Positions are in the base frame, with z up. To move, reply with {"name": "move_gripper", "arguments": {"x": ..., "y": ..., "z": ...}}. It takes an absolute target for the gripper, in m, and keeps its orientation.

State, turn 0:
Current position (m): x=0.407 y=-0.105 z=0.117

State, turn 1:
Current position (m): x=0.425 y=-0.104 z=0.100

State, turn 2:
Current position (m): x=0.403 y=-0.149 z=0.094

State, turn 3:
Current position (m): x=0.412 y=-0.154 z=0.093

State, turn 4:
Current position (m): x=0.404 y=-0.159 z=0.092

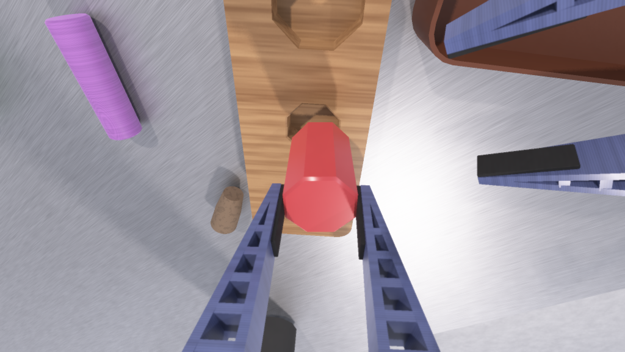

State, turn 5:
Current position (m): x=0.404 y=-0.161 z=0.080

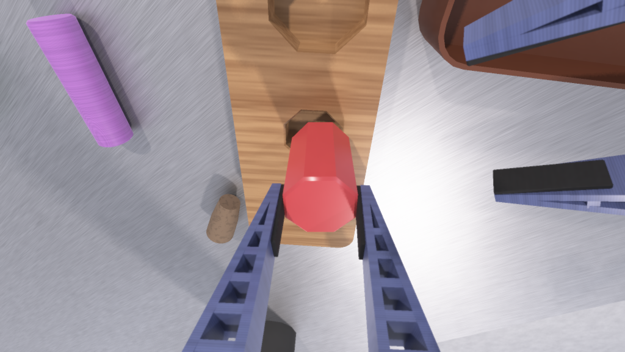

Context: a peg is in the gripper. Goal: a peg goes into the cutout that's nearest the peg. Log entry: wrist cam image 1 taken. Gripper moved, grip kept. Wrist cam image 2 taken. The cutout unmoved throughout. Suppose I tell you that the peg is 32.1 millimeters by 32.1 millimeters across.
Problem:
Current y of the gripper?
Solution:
-0.161 m

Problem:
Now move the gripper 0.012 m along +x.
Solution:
{"name": "move_gripper", "arguments": {"x": 0.416, "y": -0.161, "z": 0.080}}

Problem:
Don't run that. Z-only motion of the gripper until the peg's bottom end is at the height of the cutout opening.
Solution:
{"name": "move_gripper", "arguments": {"x": 0.404, "y": -0.161, "z": 0.073}}

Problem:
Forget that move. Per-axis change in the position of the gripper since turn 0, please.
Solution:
x=-0.003 y=-0.056 z=-0.037
